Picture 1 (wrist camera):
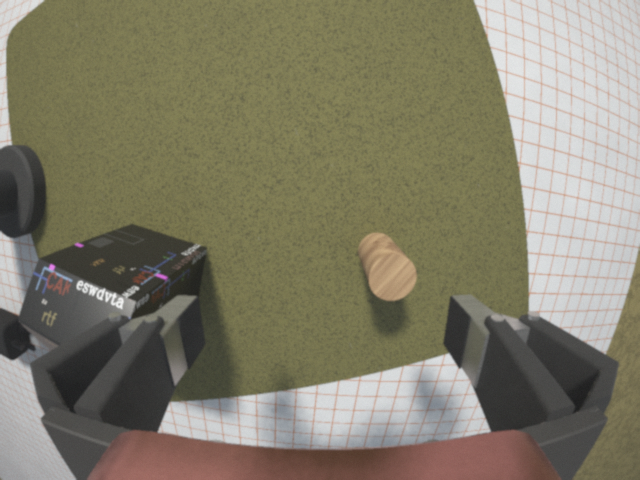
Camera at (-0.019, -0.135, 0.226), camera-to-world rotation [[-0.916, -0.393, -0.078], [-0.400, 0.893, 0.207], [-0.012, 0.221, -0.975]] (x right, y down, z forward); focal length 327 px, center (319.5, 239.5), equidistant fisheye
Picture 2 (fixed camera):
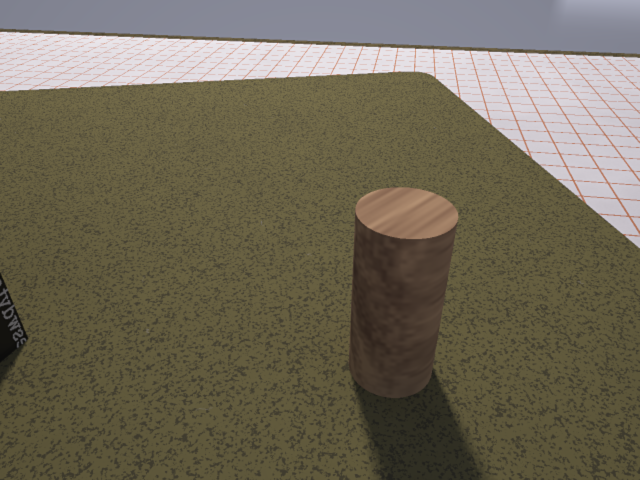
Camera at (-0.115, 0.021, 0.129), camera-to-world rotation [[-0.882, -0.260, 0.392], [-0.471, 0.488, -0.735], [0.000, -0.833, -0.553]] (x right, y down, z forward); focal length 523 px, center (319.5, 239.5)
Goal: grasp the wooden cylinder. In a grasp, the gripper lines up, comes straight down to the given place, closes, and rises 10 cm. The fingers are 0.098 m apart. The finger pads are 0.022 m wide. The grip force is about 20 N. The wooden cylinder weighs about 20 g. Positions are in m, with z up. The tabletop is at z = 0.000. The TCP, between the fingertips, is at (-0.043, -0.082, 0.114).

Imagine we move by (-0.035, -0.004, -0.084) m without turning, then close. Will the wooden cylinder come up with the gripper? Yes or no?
Yes

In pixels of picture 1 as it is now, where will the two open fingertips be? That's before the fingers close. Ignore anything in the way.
(299, 277) and (447, 275)

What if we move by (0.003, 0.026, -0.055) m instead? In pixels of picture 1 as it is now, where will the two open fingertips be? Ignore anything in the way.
(218, 312) and (388, 313)

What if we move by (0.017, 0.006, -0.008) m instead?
(170, 306) and (399, 310)

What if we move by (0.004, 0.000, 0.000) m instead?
(193, 317) and (438, 317)

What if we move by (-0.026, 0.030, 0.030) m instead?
(223, 444) and (479, 436)

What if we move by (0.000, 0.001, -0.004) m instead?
(204, 318) and (442, 318)

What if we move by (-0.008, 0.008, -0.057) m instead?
(245, 293) and (417, 292)

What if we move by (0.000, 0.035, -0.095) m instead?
(234, 300) and (374, 301)

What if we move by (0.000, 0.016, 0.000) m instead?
(193, 351) and (426, 353)
